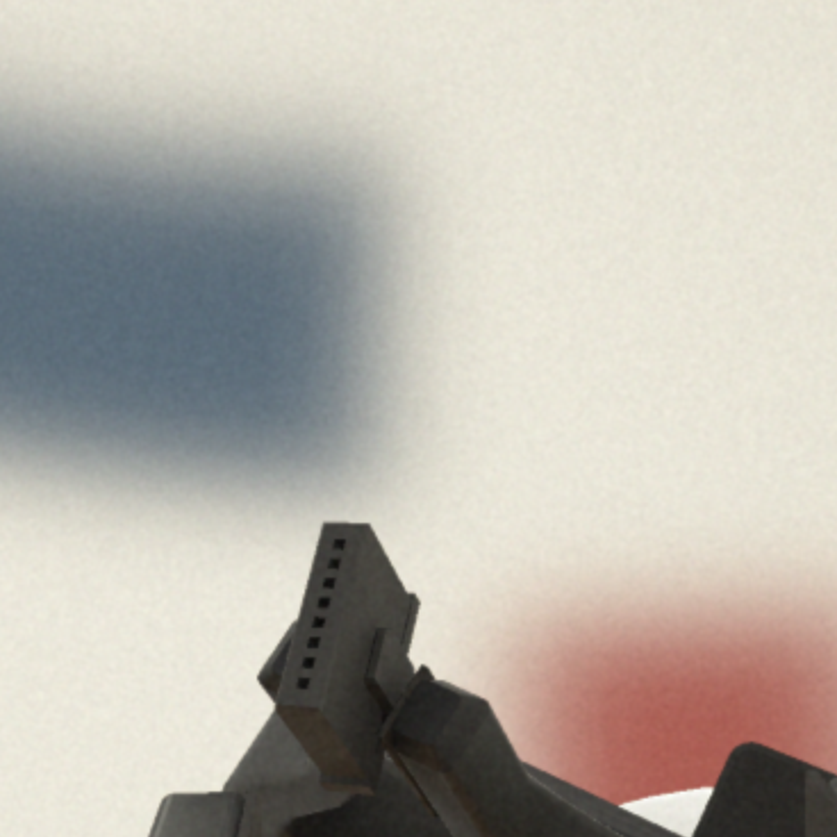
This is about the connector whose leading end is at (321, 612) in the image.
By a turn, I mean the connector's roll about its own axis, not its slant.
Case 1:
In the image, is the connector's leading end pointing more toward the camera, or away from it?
toward

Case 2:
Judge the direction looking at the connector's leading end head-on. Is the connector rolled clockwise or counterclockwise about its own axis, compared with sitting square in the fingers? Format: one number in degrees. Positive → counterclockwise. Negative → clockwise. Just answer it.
21
